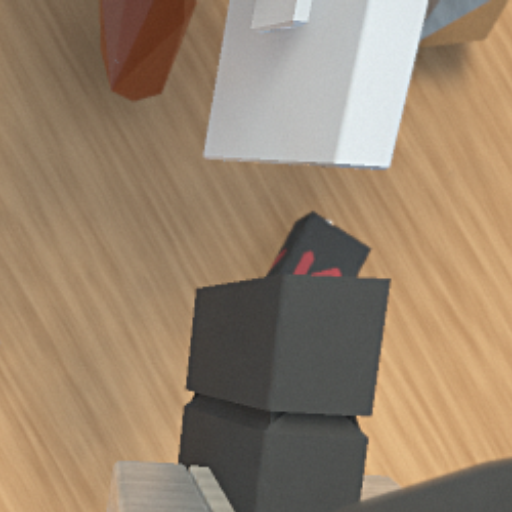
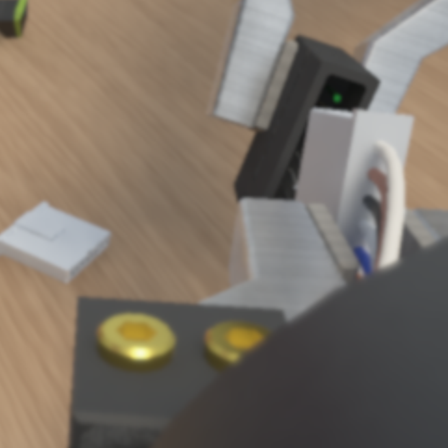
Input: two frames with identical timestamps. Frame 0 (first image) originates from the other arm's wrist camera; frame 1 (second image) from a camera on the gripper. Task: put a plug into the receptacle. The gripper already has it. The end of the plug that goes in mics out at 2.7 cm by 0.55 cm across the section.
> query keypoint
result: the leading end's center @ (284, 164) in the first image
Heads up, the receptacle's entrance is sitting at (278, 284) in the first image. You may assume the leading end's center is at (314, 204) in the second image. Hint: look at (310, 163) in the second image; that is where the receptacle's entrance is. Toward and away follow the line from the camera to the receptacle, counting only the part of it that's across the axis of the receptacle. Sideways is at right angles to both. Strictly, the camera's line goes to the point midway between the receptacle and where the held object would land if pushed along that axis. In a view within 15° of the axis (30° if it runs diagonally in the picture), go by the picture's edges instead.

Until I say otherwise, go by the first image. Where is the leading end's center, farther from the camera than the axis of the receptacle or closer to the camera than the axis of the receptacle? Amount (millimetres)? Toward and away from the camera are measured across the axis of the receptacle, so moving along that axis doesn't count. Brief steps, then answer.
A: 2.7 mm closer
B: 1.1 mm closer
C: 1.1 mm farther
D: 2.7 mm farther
The first image: leading end at (284, 164), receptacle at (278, 284)
The second image: leading end at (314, 204), receptacle at (310, 163)
Let g be the gap along the axis, d the offset away from the first image's camera, and s the offset to the right in the first image
s ≈ -0.8 mm
In the first image it looks 12.0 mm out along the axis: 1.0 g - 0.06 d = 12.0
In the second image it looks -2.2 mm across the axis (right is positive): -0.92 d - 0.39 s = -2.2
Solving: g = 12.2 mm, d = 2.7 mm
Answer: D

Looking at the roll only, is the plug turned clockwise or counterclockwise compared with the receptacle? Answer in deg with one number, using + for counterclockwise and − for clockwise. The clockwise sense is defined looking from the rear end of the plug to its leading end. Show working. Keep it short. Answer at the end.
Across its leading end, its midline runs from (259, 162) to (309, 165)
Matched to the receptacle, that would run from (257, 162) to (312, 165)
So it's rolled about 12° counterclockwise
Answer: 12

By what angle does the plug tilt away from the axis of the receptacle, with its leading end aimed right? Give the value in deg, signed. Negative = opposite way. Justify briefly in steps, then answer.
Leading end at (284, 164)
10 mm back along its center line: (305, 57)
If it were straight, that would be at (296, 60)
The difference has a component of 8.6 px right
At about 10.92 px/mm, that's 8.6 / 10.92 = 0.8 mm
Its rear end leans asin(0.8 / 10) = 5° that way, so its leading end points left
Answer: -5

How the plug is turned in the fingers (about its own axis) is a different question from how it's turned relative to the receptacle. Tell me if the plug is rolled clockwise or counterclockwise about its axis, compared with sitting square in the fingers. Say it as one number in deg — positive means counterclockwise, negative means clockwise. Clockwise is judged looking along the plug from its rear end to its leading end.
-3

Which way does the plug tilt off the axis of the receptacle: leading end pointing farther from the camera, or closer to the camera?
farther

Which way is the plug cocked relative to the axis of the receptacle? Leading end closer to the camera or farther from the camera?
farther
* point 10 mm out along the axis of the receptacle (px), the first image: (290, 182)
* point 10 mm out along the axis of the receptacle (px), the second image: (320, 182)
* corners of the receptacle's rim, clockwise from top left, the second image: (328, 72), (368, 85), (293, 248), (255, 235)
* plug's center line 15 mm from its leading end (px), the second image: (337, 221)
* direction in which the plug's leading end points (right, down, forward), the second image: [0.12, -0.19, 0.98]
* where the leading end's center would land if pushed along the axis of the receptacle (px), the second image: (302, 180)
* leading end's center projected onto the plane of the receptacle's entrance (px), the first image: (270, 285)

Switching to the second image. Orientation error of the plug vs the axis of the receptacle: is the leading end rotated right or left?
left

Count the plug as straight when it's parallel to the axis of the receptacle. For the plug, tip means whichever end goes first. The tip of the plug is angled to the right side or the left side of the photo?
It is angled to the left side.

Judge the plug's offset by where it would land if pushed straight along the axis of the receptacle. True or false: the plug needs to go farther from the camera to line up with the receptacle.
False
